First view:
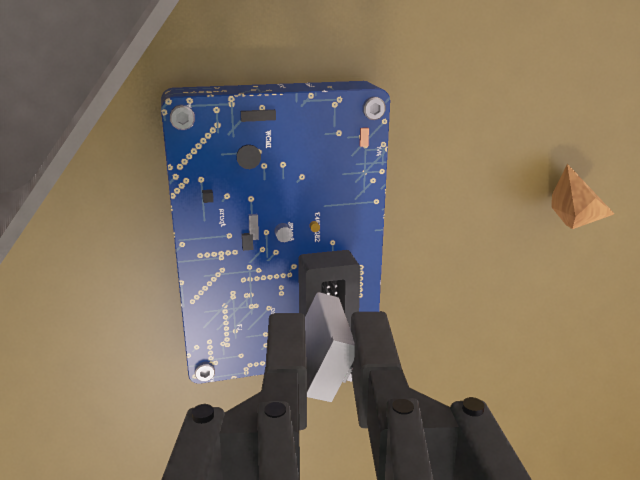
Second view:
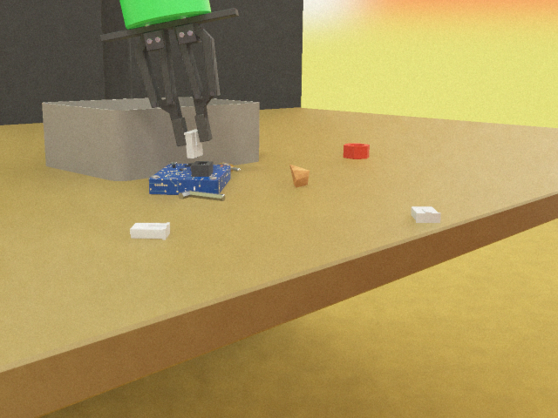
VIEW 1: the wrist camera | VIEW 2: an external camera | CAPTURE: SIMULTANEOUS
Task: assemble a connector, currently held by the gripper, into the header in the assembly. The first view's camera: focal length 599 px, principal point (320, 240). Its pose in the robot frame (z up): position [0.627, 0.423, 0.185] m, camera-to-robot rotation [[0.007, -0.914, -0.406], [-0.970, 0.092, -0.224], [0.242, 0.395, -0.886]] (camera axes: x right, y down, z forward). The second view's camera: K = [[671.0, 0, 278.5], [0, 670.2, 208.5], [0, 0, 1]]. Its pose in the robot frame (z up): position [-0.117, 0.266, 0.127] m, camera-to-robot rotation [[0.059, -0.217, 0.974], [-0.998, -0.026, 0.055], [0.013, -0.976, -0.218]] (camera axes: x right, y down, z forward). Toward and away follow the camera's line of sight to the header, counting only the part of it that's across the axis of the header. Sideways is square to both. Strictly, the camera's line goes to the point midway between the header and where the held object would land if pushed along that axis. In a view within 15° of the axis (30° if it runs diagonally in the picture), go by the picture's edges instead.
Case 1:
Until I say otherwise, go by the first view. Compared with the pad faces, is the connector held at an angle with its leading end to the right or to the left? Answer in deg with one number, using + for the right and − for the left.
-8
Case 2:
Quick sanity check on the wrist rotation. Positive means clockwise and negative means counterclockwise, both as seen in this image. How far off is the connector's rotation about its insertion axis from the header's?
22°
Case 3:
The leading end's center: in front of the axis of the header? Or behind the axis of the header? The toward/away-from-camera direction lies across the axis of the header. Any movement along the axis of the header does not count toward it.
in front
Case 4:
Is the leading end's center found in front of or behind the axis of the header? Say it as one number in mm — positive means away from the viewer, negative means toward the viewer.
-3
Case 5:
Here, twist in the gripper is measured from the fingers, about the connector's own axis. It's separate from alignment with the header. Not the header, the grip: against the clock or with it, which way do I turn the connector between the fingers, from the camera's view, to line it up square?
against
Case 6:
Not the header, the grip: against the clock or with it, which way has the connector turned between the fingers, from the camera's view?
with
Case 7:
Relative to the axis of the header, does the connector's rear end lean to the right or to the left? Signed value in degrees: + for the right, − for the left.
-5
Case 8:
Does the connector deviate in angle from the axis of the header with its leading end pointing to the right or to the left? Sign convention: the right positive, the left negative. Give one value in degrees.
5
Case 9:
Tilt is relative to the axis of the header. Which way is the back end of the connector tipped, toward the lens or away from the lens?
Away from the lens
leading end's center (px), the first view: (316, 318)
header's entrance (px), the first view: (333, 306)
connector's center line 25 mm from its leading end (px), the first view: (332, 371)
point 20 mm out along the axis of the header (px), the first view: (351, 340)
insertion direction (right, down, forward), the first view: [-0.24, -0.40, 0.89]
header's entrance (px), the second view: (202, 163)
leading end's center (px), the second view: (195, 156)
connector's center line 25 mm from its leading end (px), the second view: (192, 131)
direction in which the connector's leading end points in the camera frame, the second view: [0.06, 0.96, 0.28]
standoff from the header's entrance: 6 mm
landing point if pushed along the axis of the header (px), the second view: (195, 163)
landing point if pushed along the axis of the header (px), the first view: (311, 307)
